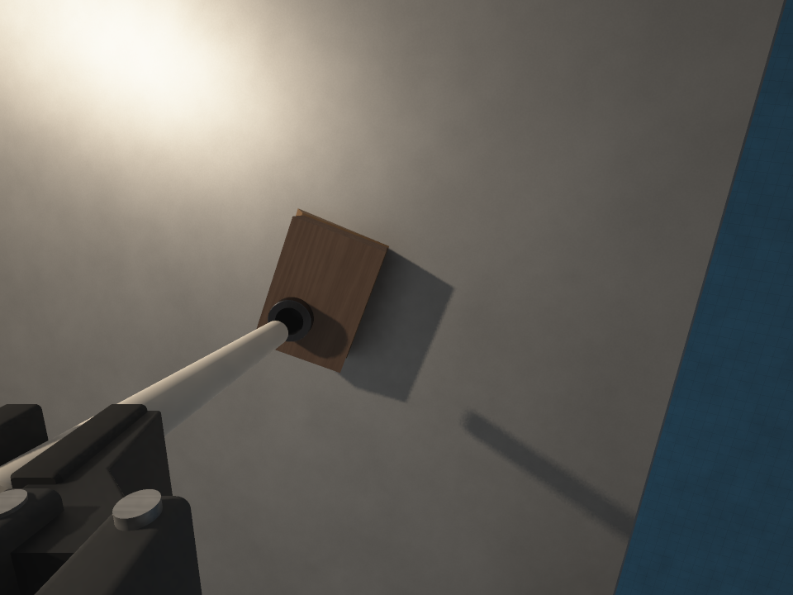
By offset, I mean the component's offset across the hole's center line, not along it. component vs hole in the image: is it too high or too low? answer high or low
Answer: high
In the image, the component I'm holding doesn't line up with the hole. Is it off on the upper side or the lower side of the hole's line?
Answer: upper
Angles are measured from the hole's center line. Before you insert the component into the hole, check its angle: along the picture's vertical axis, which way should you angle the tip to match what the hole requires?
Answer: Up
